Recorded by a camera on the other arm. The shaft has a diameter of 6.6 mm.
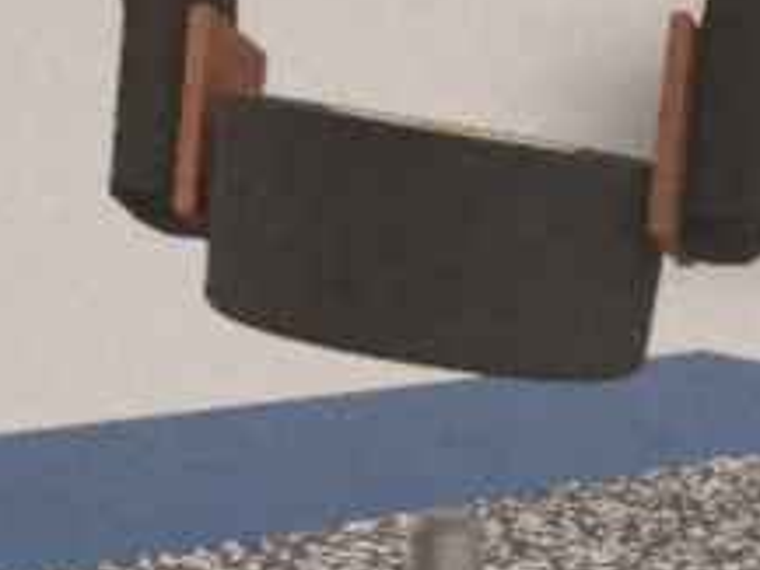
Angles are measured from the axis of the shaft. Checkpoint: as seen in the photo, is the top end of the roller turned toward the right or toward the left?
right
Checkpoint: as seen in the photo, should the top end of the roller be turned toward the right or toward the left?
left
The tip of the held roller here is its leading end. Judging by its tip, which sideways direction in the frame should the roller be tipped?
Right
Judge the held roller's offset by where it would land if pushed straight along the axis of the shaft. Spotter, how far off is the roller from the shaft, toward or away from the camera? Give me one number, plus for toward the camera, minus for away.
-11 mm
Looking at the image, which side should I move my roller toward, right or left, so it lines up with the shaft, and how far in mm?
Right, 2 mm
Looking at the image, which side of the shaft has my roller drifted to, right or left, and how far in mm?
Left, 2 mm
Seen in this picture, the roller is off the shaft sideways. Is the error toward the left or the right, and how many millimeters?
Toward the left, 2 mm
